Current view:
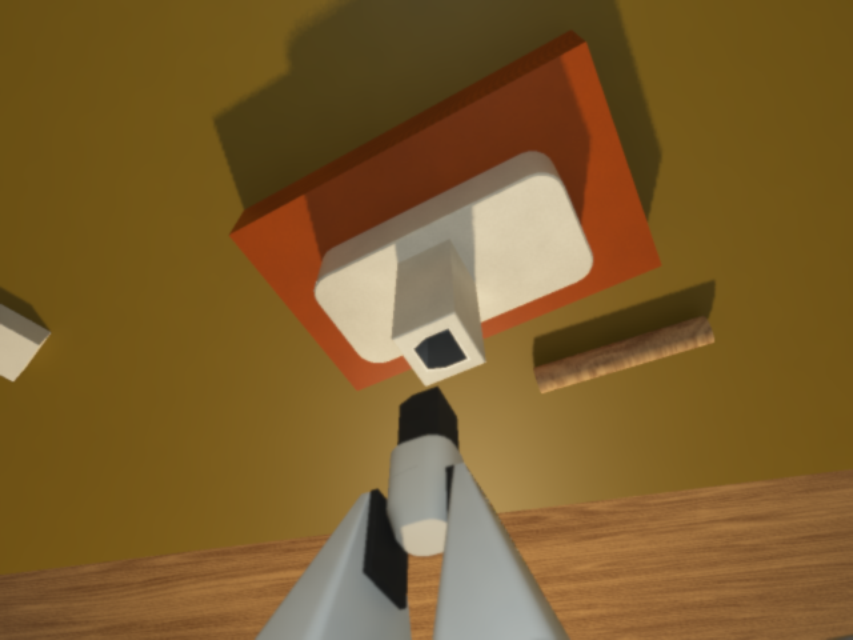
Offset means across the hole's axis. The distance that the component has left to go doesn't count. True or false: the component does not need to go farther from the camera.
True

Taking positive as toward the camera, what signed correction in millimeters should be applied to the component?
+3.2 mm

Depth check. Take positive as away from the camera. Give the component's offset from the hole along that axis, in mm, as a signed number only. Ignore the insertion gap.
+3.2

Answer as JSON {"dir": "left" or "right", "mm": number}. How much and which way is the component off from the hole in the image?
{"dir": "left", "mm": 3.7}

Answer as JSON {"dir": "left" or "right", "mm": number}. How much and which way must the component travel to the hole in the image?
{"dir": "right", "mm": 3.7}

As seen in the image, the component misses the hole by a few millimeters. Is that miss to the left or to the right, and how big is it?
To the left, 3.7 mm
